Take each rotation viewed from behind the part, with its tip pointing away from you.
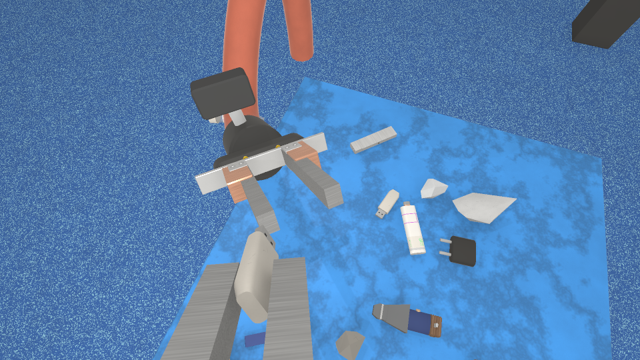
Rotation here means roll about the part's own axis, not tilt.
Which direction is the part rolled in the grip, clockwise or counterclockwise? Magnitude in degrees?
27.4° counterclockwise
